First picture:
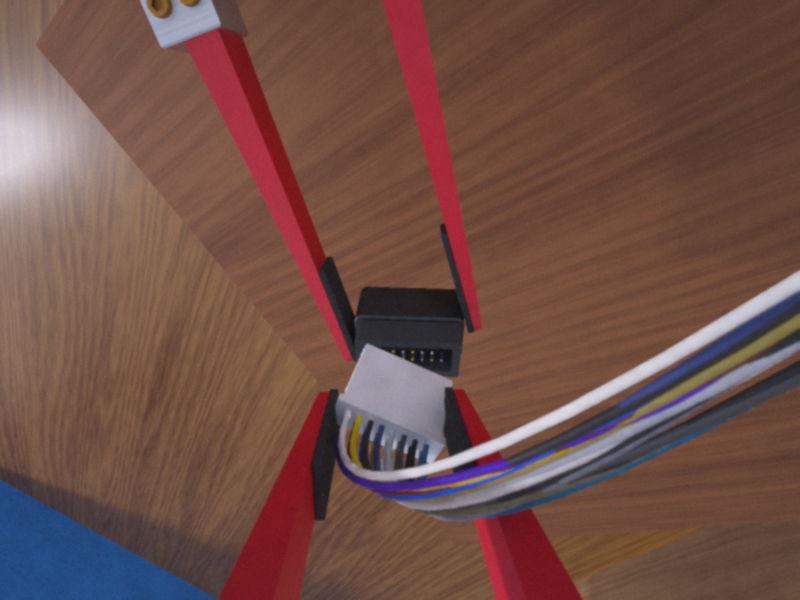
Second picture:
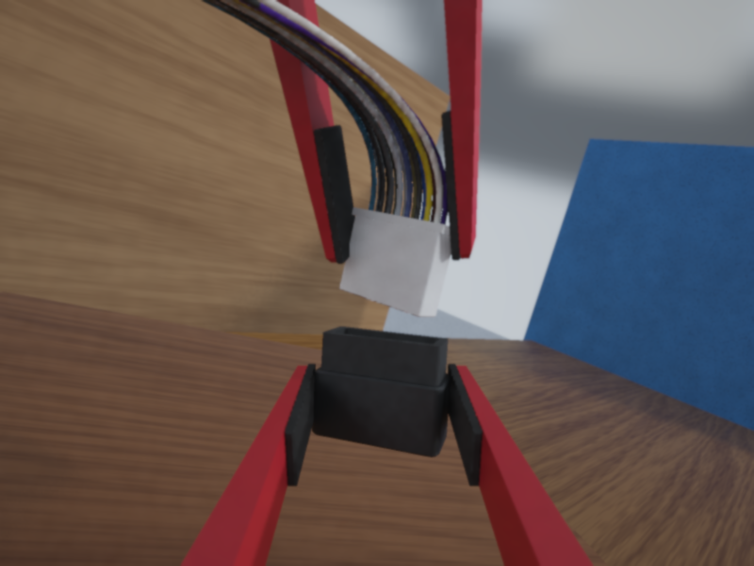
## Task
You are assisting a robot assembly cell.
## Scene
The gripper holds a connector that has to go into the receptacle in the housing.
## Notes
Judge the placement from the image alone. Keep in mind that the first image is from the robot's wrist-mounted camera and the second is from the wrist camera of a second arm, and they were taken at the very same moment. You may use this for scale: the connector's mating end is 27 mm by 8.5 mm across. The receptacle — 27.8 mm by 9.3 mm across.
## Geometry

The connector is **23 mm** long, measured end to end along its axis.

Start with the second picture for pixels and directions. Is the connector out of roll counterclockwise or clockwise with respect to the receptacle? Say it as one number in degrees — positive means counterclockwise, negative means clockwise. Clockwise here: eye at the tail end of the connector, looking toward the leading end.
-20

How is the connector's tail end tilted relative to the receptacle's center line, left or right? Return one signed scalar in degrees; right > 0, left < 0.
9

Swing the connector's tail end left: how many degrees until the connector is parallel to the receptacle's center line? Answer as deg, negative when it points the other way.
9

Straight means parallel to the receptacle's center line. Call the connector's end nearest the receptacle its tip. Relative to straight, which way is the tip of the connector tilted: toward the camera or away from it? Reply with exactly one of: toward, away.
away

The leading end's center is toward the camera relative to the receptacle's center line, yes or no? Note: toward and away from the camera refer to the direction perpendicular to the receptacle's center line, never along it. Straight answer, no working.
yes

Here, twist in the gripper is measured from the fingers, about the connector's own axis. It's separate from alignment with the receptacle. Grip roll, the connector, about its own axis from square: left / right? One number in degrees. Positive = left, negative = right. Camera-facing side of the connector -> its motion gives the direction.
20

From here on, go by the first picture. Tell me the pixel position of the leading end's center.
(405, 371)

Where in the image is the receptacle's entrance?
(407, 359)

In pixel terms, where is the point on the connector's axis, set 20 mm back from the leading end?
(388, 424)

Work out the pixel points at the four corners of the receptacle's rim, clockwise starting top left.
(362, 346), (453, 349), (451, 371), (363, 368)

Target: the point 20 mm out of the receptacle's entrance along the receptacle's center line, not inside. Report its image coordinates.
(404, 408)

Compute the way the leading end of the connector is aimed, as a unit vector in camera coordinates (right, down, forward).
[0.22, -0.56, 0.80]

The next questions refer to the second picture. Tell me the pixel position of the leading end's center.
(385, 302)

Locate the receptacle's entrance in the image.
(386, 335)

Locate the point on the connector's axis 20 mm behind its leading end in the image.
(402, 227)

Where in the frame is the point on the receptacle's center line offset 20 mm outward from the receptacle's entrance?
(390, 262)

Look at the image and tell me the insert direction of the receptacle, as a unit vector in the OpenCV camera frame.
[-0.06, 1.00, 0.06]

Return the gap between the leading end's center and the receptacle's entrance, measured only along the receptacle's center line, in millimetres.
9 mm

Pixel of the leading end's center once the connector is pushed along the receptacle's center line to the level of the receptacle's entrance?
(383, 337)

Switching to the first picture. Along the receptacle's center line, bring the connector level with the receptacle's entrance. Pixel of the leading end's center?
(406, 349)

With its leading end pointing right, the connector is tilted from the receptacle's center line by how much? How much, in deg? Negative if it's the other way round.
10

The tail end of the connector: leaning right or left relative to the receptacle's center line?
left
